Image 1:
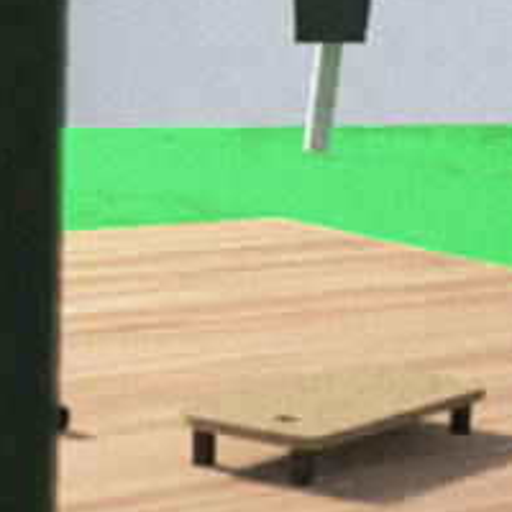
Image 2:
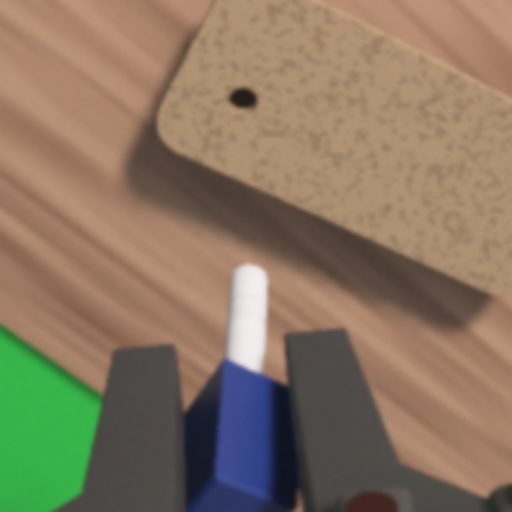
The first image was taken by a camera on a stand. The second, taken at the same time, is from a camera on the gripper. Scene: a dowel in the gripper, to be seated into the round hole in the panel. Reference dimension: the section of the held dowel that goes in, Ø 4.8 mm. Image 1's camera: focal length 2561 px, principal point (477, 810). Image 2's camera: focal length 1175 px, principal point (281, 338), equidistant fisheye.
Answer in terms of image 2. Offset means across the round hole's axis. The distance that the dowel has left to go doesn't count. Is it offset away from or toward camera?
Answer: Away
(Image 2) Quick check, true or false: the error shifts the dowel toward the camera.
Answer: False
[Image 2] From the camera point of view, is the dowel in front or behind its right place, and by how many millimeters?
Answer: Behind, 3.6 mm
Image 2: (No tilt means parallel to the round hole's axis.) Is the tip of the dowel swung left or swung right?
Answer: It's swung right.
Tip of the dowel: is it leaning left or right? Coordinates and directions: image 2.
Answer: Right.
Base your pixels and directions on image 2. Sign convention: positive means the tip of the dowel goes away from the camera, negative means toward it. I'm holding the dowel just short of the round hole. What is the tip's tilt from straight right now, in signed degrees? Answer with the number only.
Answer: -5
